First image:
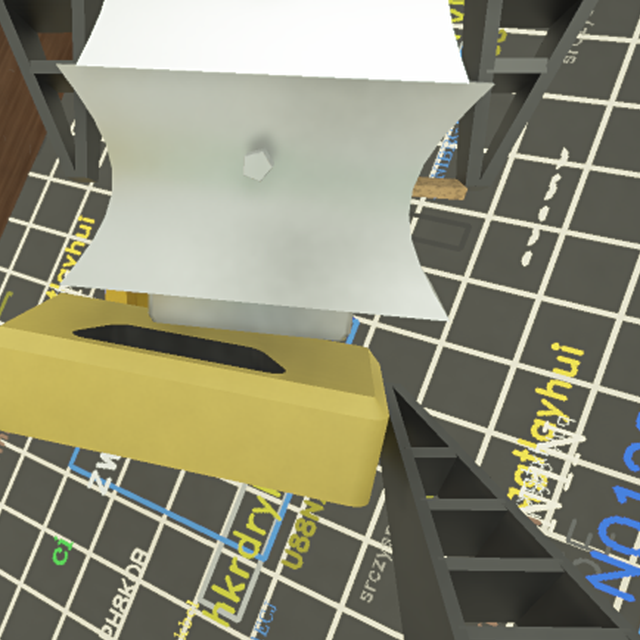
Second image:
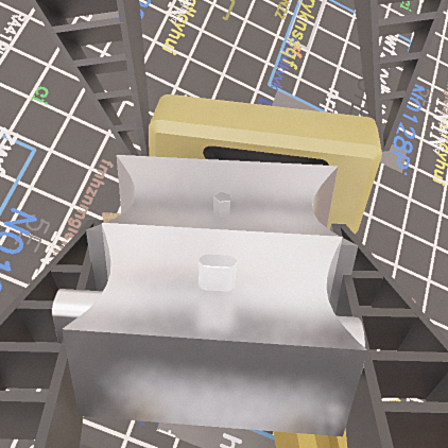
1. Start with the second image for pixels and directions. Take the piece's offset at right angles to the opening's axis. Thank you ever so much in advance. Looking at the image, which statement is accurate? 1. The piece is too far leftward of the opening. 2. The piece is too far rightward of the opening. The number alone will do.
1
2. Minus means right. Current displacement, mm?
10 mm
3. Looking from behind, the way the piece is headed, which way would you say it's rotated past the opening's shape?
Counterclockwise.
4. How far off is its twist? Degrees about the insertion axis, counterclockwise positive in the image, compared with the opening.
+2
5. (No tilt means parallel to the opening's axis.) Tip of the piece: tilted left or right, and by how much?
Left by 4°
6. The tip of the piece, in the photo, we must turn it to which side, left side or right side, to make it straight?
right
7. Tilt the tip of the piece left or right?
Right
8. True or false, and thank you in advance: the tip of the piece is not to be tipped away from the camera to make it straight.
True
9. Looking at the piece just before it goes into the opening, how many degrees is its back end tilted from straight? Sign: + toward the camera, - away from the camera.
+6°
